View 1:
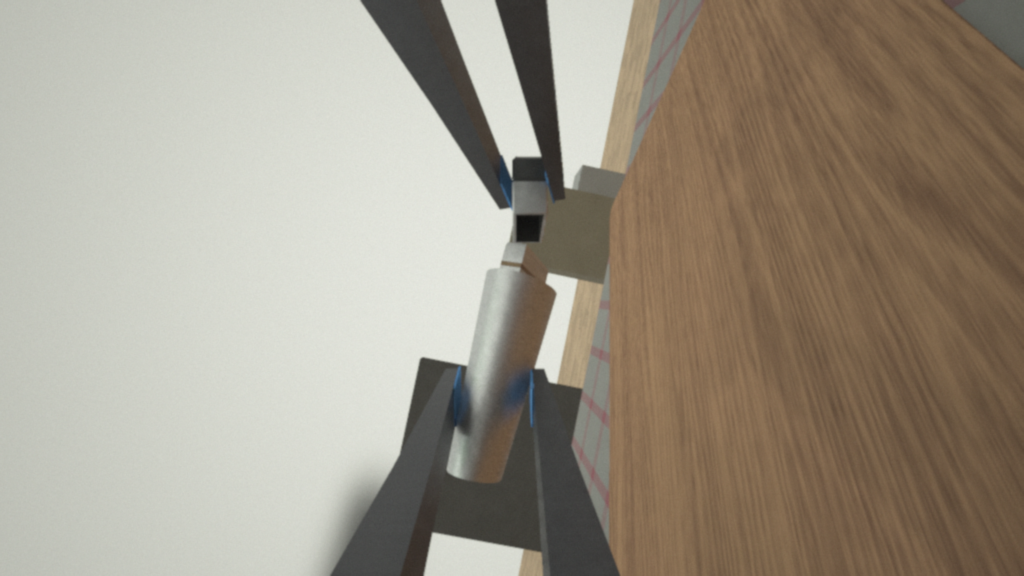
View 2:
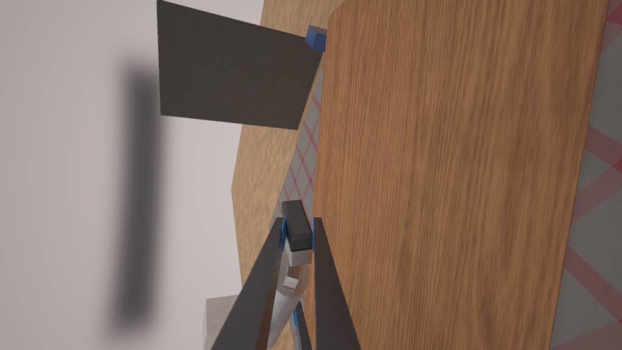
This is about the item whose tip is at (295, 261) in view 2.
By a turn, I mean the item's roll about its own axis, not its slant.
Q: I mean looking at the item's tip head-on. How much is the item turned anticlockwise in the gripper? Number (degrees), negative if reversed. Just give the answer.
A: -20
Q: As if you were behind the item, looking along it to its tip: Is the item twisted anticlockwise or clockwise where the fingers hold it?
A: Anticlockwise
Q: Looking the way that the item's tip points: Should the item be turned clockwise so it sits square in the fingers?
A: Yes
